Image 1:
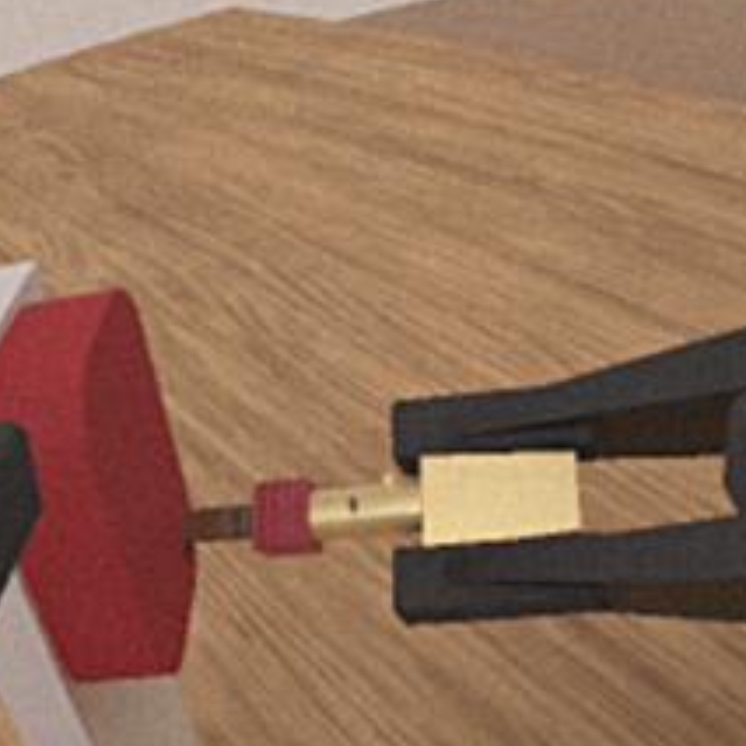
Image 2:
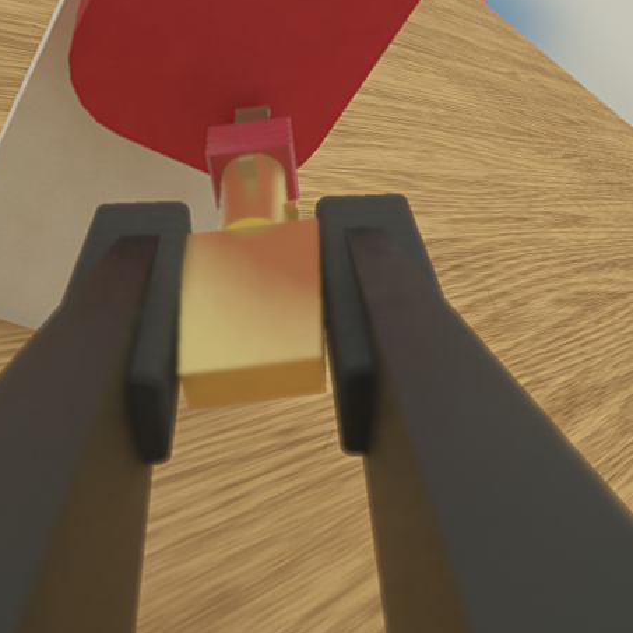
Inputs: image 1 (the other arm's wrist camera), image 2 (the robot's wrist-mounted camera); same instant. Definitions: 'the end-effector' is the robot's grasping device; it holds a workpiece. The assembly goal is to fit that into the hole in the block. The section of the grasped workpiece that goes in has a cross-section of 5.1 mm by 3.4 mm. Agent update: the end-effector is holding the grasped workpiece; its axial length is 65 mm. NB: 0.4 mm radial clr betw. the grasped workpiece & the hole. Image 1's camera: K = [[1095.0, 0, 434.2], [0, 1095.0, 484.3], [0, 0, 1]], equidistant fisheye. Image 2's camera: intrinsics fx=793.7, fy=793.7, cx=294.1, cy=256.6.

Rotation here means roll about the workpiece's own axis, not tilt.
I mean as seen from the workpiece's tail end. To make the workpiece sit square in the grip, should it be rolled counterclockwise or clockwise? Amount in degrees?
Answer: clockwise, 6°

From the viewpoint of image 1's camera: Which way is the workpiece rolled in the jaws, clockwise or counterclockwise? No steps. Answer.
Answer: counterclockwise

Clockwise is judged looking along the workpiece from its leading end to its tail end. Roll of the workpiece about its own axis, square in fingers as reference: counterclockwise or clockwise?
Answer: clockwise

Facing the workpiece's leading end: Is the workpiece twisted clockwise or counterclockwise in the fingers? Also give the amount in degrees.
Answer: clockwise, 6°
